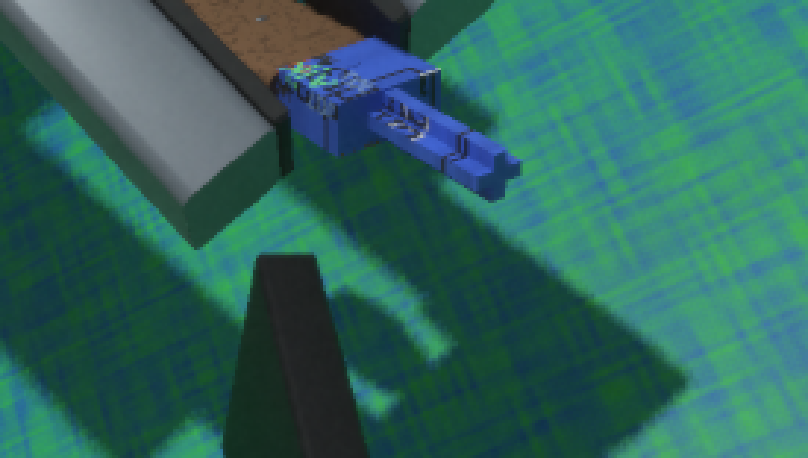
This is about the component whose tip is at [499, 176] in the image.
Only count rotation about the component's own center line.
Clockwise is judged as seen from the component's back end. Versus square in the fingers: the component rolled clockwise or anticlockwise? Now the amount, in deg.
anticlockwise, 25°
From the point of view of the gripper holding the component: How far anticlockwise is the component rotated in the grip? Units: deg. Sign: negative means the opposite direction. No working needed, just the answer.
25
